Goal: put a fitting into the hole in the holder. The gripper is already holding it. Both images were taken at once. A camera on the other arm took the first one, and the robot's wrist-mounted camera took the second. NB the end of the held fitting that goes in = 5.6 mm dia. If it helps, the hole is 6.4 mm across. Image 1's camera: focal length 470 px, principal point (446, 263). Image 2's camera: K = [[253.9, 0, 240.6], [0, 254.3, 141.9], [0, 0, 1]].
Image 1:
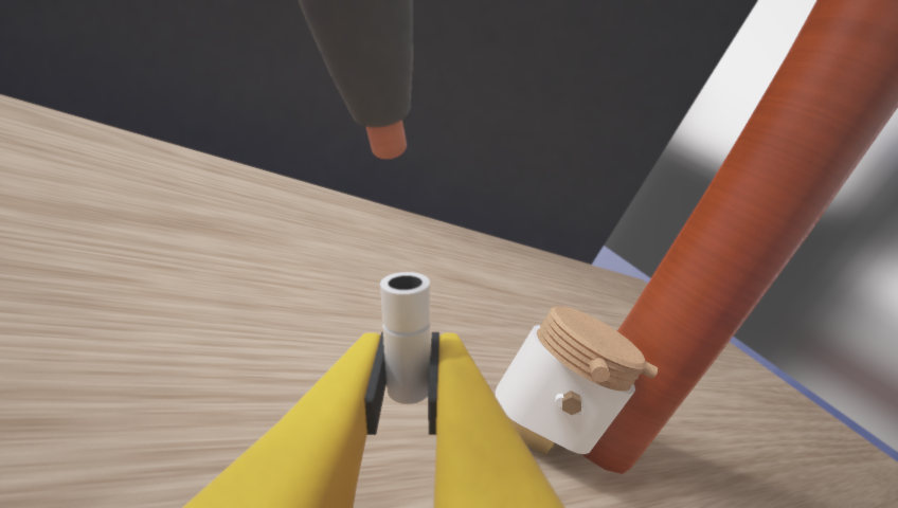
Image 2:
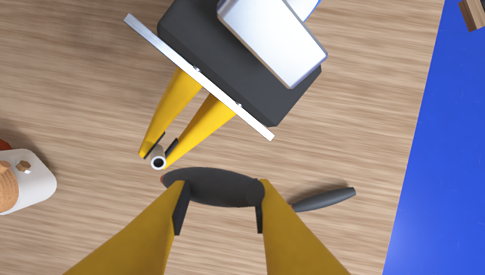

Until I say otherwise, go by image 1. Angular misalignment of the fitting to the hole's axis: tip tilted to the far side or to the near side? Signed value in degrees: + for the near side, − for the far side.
-27
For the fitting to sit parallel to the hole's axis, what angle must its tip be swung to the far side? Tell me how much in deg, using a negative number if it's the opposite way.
-27
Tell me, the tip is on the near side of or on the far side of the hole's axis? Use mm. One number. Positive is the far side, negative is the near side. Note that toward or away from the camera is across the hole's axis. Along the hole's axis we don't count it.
-1.4
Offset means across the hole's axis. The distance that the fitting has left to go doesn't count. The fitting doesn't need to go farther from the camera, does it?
Yes, it does.
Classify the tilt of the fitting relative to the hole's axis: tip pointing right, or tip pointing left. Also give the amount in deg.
8 degrees right
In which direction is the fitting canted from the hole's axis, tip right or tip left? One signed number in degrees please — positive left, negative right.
-8
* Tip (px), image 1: (389, 148)
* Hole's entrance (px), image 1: (405, 282)
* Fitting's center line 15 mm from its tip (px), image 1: (370, 59)
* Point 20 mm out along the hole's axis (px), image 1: (400, 176)
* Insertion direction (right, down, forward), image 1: [0.00, 0.92, 0.40]
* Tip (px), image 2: (164, 179)
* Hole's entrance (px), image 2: (158, 162)
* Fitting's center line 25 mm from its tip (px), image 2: (186, 182)
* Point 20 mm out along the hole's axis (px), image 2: (160, 176)
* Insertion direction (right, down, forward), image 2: [-0.34, -0.30, 0.89]
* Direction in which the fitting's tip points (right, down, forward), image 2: [-0.64, 0.05, 0.77]
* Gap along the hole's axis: 25.0 mm
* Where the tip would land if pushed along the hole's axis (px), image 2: (162, 162)
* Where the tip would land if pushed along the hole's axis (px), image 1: (396, 286)
